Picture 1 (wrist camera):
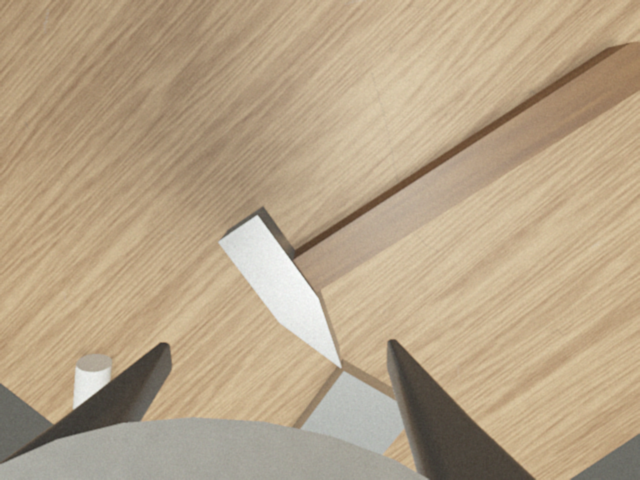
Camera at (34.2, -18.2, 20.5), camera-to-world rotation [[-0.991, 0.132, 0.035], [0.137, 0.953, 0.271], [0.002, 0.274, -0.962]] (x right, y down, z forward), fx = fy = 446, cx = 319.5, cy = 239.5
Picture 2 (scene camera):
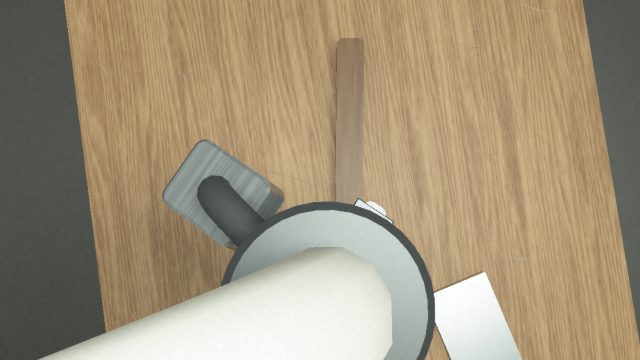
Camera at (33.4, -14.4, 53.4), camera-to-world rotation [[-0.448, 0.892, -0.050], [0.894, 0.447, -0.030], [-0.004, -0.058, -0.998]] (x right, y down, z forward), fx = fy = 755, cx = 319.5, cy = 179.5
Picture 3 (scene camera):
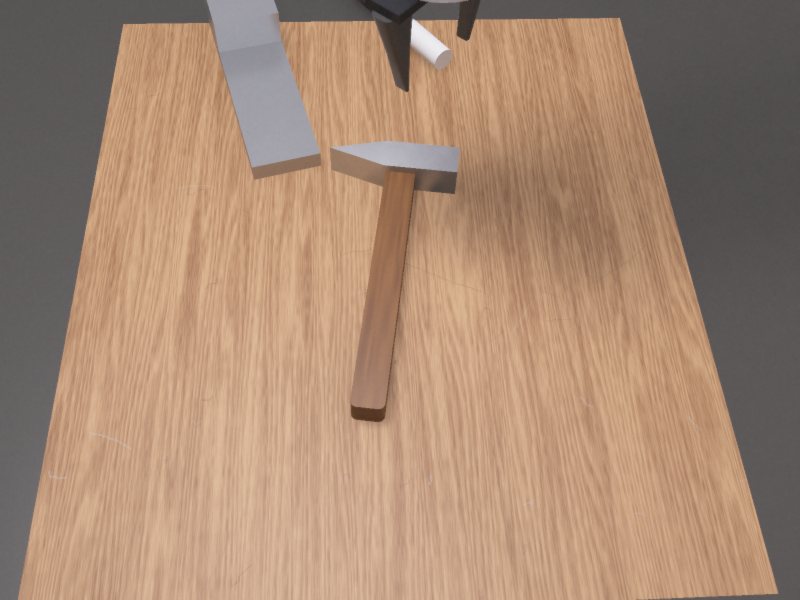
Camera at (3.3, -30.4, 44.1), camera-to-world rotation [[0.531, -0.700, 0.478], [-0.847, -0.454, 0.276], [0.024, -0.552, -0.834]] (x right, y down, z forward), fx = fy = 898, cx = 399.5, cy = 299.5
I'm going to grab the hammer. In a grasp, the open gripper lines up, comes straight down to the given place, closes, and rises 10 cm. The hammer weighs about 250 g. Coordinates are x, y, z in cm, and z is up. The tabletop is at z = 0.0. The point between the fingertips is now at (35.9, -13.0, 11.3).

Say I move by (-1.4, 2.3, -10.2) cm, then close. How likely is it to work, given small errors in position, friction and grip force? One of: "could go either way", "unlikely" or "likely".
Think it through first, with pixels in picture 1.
Open fingertips: (282, 281) and (389, 279)
Their height above the table: 1.1 cm
Way in: a finger hits the hammer at (277, 294).
Answer: unlikely
